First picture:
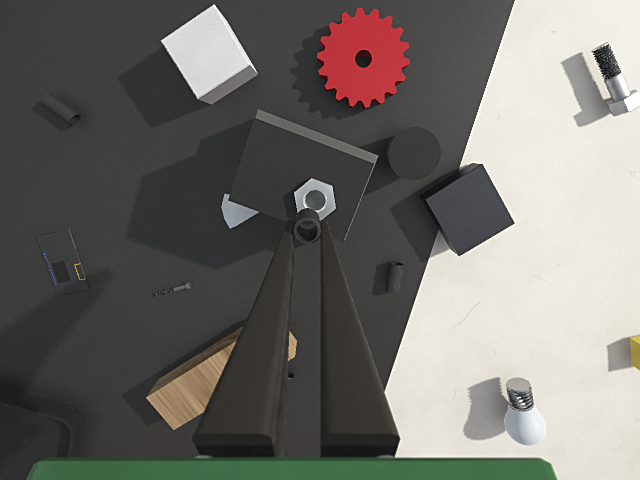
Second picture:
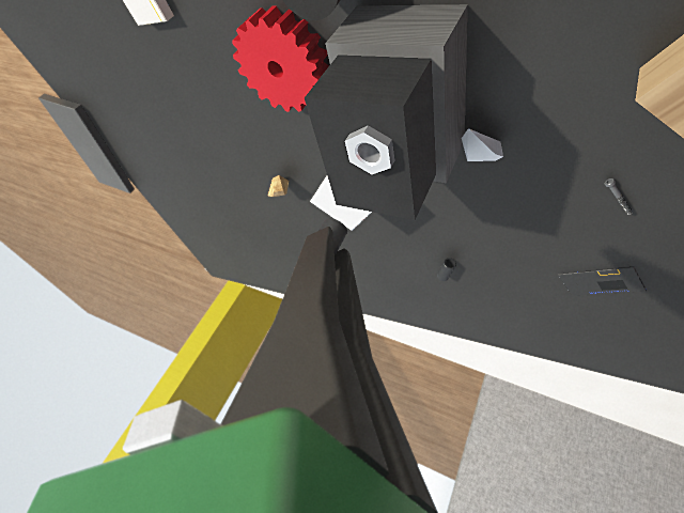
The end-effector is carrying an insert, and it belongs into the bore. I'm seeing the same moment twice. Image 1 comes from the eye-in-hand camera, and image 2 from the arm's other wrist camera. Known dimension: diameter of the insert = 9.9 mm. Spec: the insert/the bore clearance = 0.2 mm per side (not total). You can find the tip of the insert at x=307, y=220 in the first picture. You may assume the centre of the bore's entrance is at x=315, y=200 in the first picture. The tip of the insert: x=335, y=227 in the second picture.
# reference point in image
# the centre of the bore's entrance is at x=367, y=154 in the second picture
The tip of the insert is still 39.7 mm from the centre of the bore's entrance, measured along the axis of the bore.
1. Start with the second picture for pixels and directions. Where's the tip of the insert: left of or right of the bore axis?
Right

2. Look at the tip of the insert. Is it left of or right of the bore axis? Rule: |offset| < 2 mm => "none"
Right
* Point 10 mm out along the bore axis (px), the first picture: x=314, y=203
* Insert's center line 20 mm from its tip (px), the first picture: x=307, y=231
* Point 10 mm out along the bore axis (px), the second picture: x=358, y=170
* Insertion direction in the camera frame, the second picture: [0.42, -0.76, 0.50]
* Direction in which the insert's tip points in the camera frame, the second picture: [0.41, -0.75, 0.52]
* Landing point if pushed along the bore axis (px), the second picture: x=375, y=158
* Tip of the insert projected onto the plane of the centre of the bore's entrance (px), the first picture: x=309, y=205

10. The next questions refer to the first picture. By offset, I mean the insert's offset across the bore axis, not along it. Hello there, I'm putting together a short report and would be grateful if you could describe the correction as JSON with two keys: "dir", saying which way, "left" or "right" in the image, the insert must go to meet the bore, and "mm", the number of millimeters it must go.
{"dir": "right", "mm": 2.6}

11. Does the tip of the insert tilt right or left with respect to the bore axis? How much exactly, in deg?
Left, 1°
